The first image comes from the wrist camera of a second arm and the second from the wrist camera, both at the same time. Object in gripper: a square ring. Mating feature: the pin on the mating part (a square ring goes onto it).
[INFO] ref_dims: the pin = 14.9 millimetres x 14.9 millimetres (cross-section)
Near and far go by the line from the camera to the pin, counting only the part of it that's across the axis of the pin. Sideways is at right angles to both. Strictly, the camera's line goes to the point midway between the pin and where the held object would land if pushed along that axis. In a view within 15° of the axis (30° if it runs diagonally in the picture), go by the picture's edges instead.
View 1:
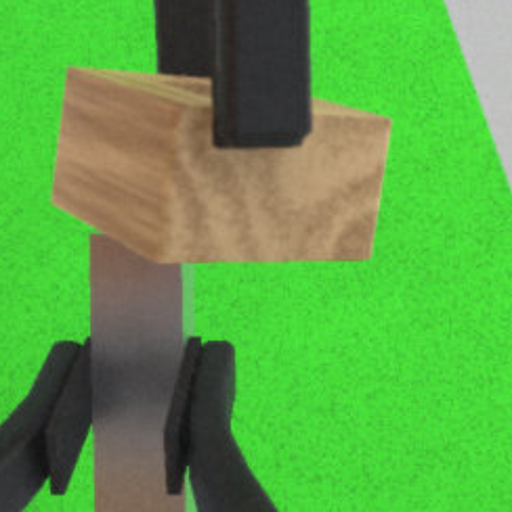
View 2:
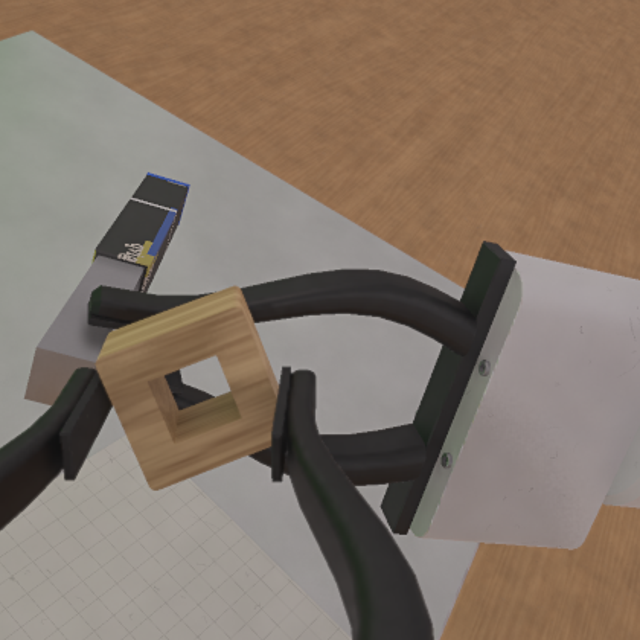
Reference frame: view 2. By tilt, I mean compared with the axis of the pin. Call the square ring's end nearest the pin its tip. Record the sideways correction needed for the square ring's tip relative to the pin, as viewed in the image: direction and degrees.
Right, 2°
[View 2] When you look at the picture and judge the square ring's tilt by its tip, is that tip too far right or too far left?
The tip is too far left.
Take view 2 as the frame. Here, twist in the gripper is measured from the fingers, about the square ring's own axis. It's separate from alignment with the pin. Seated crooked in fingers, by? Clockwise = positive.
-20°
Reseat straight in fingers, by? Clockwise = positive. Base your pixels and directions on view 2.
+20°
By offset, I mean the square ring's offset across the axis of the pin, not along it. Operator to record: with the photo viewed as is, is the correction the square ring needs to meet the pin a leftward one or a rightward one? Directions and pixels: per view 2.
Leftward
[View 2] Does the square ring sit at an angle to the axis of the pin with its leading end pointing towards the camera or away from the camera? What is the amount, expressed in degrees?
Away, 9°
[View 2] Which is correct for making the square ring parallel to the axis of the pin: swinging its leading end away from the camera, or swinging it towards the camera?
Towards
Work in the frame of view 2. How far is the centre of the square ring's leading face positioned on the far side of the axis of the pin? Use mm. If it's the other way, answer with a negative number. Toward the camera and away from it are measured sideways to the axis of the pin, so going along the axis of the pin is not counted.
-18.1
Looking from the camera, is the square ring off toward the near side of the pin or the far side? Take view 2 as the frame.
Near side
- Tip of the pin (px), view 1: [142, 227]
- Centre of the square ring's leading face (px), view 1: [207, 230]
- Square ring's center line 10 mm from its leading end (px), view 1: [217, 161]
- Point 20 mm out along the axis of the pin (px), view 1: [140, 108]
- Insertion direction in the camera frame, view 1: [0.01, 1.00, 0.07]
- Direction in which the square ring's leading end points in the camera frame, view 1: [-0.15, 0.98, 0.12]
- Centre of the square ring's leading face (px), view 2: [198, 370]
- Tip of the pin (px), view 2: [60, 380]
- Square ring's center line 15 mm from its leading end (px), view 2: [196, 392]
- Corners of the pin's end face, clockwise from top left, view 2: [36, 347], [96, 362], [83, 413], [23, 398]
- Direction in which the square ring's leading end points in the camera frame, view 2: [-0.15, -0.18, 0.97]
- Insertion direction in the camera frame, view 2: [-0.06, -0.31, 0.95]
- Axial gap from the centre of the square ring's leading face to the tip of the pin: 4.0 mm
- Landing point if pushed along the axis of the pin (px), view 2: [200, 363]
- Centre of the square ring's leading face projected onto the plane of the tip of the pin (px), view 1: [208, 258]
